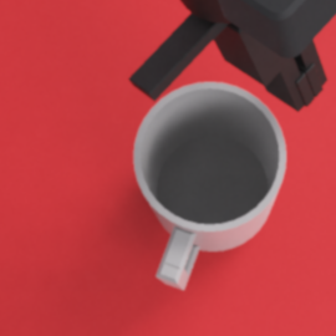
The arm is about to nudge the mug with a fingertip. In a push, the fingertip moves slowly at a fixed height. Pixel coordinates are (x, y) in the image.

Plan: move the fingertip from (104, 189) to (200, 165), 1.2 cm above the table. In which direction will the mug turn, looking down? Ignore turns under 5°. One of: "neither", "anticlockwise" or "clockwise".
clockwise
